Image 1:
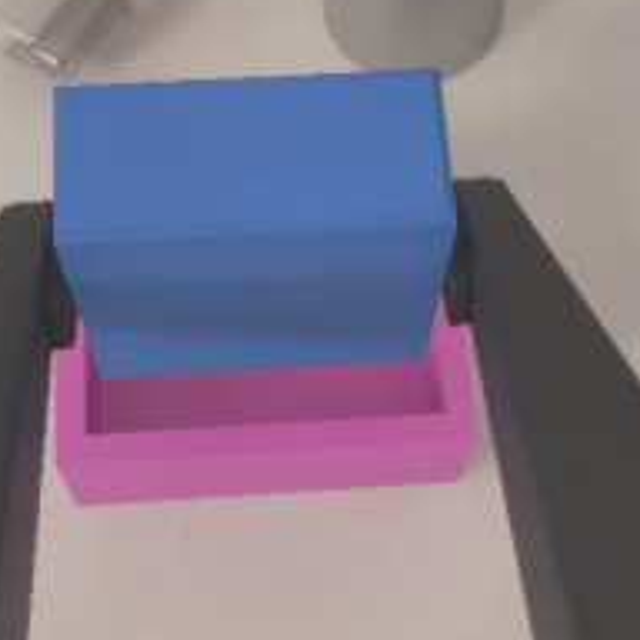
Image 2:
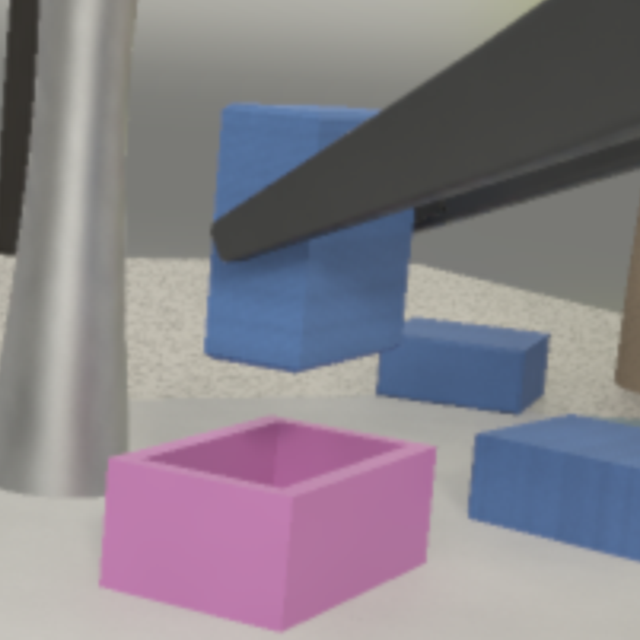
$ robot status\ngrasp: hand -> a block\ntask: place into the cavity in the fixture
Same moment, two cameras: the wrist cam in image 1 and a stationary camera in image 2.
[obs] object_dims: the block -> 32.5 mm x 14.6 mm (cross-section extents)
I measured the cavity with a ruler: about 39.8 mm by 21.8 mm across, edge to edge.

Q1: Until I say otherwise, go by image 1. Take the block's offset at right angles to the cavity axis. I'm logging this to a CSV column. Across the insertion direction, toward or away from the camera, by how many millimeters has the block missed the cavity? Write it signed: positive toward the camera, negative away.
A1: 2.7
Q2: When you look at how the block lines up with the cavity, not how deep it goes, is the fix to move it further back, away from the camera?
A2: Yes
